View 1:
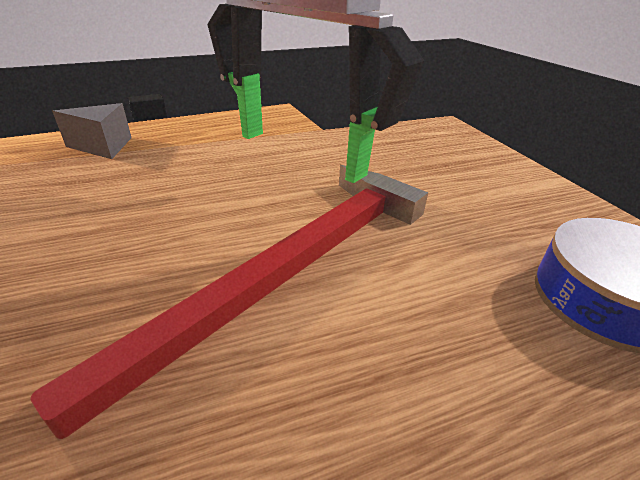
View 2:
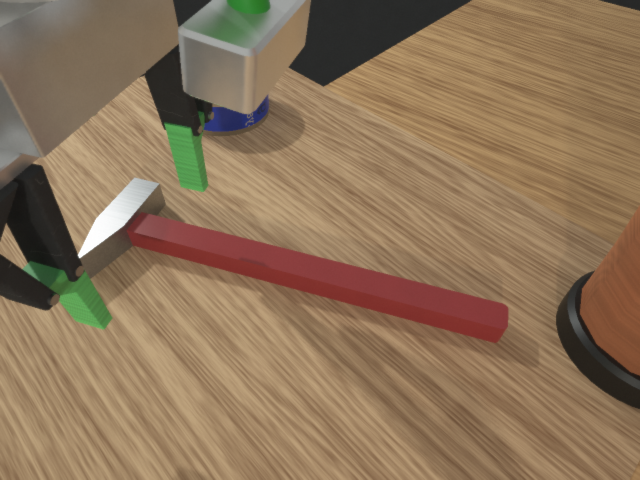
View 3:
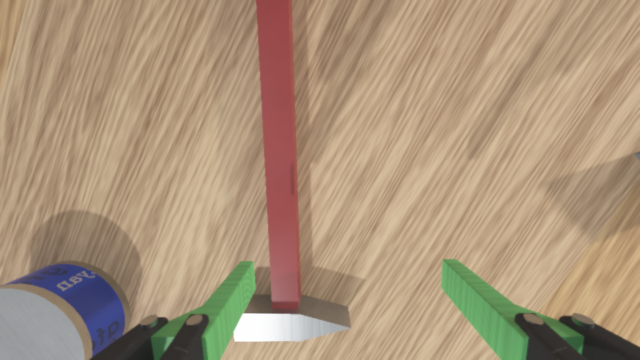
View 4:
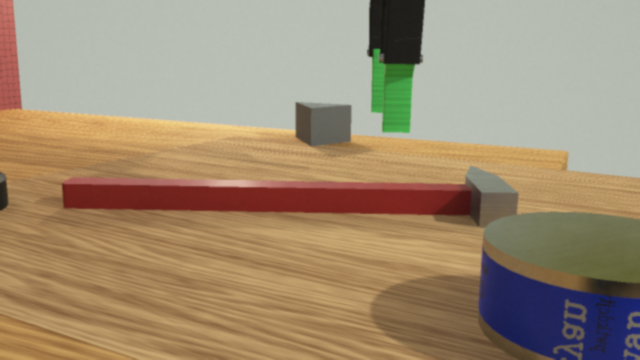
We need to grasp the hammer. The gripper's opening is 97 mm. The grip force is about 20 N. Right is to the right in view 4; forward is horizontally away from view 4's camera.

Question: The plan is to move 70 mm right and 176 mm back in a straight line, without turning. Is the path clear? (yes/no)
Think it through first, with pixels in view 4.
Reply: Path of the gripper's tip: (388, 120) to (597, 175)
Height above the table: 52 mm to 52 mm
Nothing is in the way.
Answer: yes
